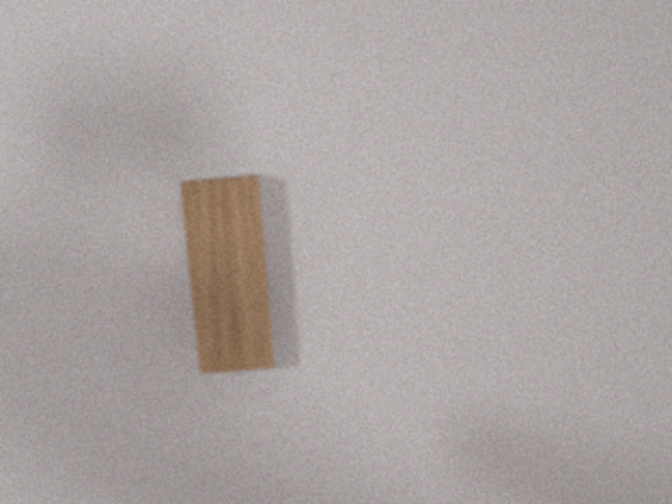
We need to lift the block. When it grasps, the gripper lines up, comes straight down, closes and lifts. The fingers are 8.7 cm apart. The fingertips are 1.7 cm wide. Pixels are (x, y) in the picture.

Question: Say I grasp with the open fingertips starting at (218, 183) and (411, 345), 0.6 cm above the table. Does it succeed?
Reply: No
